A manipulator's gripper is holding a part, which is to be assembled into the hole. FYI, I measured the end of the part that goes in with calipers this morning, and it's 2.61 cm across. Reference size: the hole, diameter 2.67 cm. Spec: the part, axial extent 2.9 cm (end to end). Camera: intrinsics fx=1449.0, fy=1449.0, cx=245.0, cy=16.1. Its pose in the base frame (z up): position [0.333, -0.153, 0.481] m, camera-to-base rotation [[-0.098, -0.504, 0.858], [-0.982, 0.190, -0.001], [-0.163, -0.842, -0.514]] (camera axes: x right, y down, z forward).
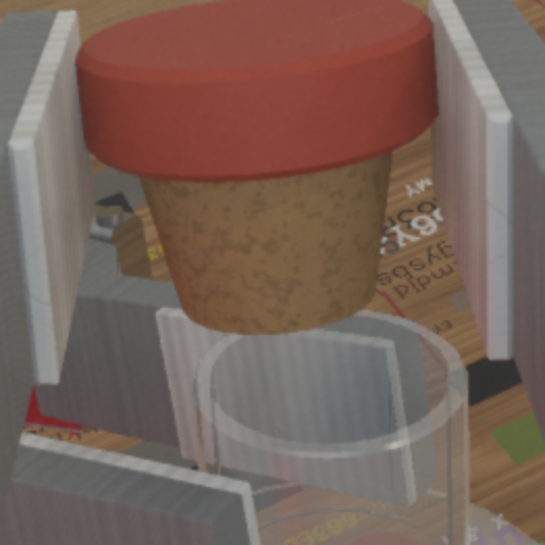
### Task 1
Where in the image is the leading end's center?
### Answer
x=278, y=294

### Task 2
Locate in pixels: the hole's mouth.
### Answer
x=329, y=373

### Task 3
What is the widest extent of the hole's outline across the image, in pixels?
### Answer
240 px

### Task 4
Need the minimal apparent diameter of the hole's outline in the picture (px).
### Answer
128 px

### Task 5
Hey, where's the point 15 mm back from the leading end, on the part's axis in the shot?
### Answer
x=265, y=158

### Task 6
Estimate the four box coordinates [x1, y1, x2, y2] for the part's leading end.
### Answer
[181, 258, 375, 335]

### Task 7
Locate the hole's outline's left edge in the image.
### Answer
x=209, y=378

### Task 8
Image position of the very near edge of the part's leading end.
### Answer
x=278, y=334

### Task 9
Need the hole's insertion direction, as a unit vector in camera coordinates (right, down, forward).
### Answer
[0.06, 0.95, 0.30]

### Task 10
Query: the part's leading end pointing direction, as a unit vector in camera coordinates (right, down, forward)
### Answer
[0.10, 0.98, 0.19]

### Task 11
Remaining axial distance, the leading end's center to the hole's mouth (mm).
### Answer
13 mm

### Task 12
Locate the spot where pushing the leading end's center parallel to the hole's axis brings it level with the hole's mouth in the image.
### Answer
x=284, y=398

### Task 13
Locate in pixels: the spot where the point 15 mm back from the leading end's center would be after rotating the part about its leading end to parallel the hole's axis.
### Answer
x=271, y=163

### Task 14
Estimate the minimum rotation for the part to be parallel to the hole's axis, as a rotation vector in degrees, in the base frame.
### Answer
[2, -6, -1]

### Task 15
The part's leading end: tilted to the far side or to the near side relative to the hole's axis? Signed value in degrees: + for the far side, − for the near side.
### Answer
-6

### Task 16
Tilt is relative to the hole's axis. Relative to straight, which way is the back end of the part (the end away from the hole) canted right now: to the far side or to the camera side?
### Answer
Far side

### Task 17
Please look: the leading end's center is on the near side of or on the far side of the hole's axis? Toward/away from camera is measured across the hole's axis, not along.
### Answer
near side

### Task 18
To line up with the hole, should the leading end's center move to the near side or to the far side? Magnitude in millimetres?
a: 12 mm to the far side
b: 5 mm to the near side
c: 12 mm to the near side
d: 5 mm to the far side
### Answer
d
